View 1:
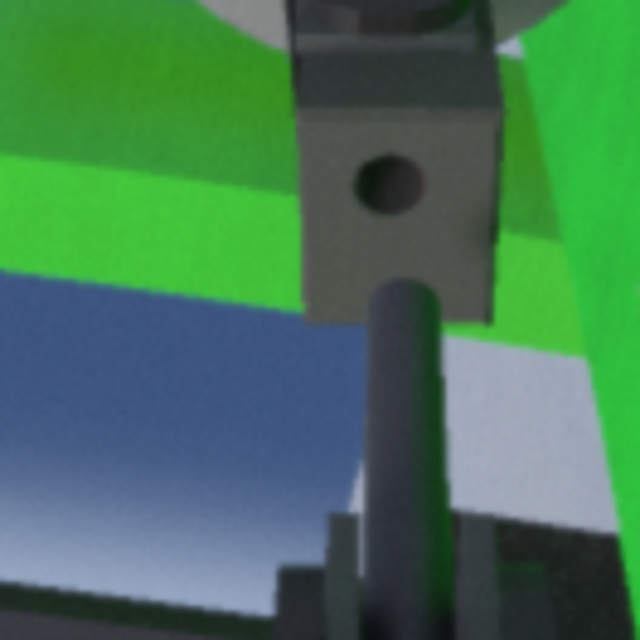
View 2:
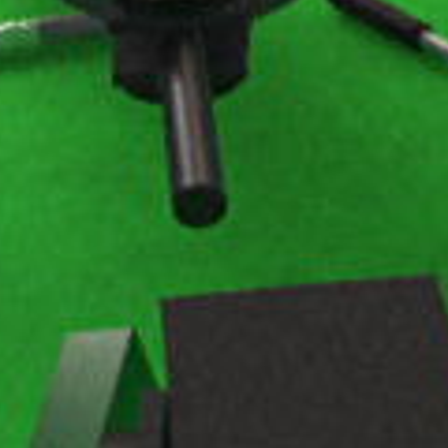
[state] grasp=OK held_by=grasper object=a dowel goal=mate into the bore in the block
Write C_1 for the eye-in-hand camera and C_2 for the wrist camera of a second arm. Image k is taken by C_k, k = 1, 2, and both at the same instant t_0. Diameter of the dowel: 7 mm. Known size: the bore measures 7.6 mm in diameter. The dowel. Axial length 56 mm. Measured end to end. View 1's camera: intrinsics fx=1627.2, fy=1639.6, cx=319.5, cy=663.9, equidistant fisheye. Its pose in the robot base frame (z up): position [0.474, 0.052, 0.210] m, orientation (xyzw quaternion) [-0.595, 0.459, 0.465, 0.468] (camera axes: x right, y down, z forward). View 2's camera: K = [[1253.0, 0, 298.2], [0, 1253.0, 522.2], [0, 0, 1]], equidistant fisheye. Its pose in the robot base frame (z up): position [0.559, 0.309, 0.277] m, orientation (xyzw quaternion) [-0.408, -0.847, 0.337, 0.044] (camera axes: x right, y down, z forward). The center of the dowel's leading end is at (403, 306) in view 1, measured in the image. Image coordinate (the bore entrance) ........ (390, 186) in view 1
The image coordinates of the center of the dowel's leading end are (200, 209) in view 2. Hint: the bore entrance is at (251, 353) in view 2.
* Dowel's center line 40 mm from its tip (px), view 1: (408, 611)
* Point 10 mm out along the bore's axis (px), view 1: (390, 235)
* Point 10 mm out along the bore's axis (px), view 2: (241, 292)
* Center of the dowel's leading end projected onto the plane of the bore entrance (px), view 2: (220, 363)
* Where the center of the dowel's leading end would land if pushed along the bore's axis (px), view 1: (400, 160)

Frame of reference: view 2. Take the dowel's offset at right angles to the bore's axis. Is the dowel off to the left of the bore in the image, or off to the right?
It's off to the left.

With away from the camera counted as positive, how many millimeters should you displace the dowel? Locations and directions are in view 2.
-0.9 mm

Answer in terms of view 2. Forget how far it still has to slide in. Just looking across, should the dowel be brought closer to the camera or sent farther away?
closer

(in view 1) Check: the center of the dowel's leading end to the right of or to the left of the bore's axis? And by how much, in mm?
Right, 1.2 mm

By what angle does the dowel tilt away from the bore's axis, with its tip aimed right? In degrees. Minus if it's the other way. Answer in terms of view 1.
0

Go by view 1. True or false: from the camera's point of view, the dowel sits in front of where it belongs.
True
